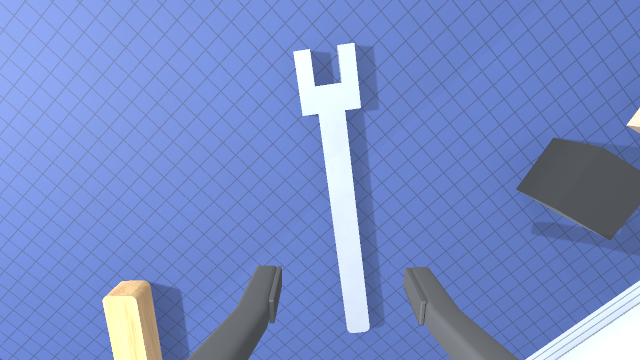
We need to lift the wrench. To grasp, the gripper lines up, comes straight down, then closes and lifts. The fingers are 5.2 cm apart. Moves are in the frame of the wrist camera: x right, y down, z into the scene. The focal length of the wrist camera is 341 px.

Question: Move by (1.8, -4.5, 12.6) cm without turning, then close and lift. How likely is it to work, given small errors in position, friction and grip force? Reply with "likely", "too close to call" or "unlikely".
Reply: likely
